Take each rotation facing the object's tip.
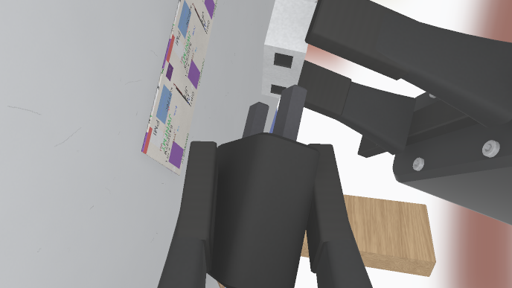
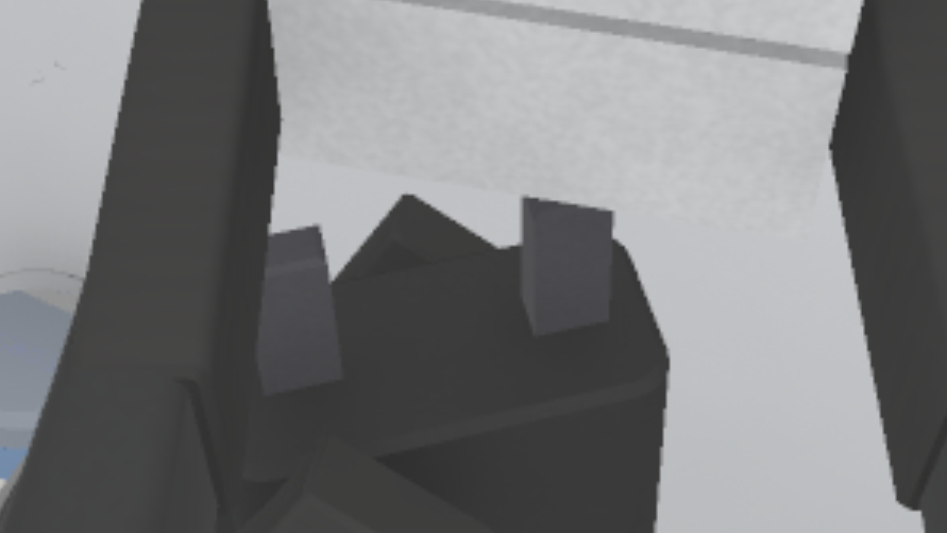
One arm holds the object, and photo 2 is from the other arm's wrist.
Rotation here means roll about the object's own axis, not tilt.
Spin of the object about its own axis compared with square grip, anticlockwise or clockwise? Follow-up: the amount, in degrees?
Anticlockwise, 22 degrees
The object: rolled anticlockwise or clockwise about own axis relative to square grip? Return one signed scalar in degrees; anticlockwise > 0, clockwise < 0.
22
